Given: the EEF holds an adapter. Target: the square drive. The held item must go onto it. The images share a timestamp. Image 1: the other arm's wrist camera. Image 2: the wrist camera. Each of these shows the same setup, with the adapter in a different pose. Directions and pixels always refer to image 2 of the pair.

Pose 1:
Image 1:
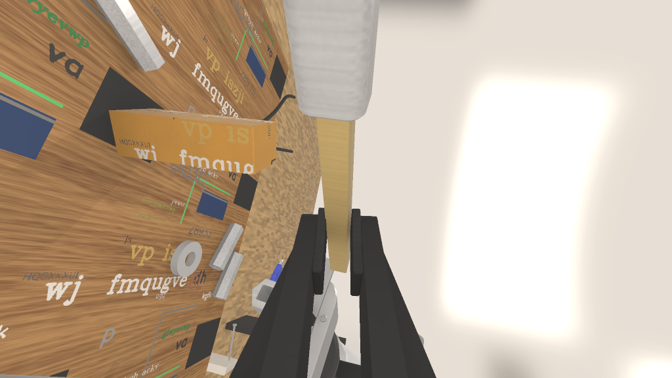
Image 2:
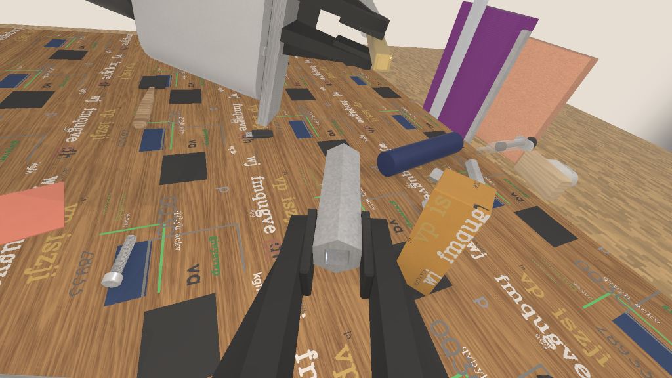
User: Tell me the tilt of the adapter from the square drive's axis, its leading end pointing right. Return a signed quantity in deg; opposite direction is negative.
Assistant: 1
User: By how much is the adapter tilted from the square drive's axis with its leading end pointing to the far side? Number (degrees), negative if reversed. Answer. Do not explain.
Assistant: 2
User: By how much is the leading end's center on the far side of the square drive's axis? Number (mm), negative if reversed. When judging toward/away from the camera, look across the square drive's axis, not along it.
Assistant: 27
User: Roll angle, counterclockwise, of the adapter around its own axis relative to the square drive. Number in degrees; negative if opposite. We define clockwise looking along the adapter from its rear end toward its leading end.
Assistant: 4
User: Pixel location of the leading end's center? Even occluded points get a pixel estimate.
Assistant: (342, 158)
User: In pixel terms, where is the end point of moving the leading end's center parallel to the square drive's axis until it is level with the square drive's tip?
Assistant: (343, 131)
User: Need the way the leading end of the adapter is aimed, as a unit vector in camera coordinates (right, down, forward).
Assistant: [0.05, -0.64, 0.77]

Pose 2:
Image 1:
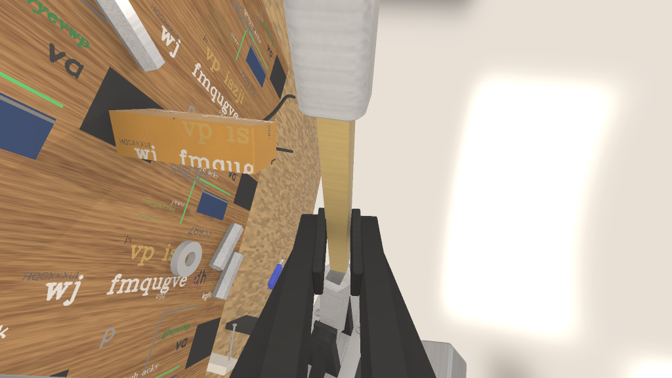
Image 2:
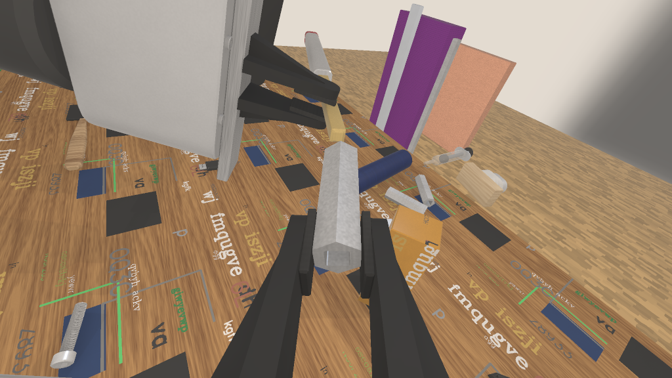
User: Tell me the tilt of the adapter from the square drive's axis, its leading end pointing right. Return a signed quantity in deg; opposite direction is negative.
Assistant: 10
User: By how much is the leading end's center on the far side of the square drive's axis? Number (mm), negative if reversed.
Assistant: 2
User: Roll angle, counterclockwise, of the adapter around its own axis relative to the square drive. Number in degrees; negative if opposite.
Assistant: 11
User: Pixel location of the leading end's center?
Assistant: (341, 156)
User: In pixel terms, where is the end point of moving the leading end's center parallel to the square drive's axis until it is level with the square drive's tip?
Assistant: (337, 140)
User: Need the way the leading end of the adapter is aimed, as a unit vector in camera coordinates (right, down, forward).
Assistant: [0.04, -0.66, 0.75]
